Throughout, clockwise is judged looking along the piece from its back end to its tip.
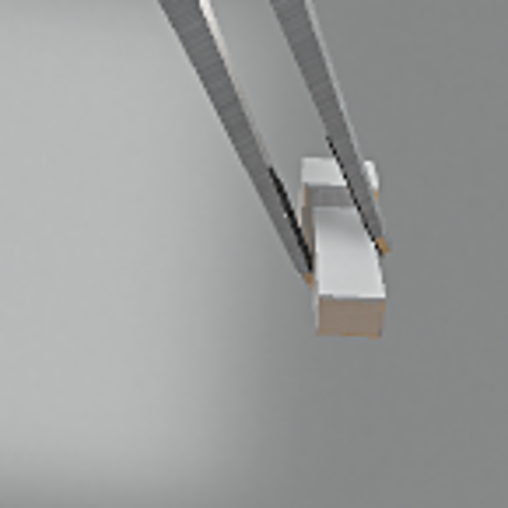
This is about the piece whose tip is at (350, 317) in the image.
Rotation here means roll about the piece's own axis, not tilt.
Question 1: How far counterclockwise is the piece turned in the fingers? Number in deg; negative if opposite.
+31
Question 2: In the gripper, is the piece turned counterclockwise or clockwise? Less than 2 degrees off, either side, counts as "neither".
counterclockwise
